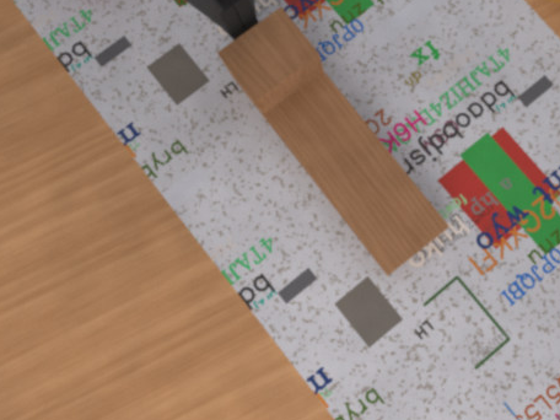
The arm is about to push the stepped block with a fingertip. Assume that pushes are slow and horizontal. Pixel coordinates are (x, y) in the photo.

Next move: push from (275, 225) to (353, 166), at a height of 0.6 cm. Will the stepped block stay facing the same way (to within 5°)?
No.
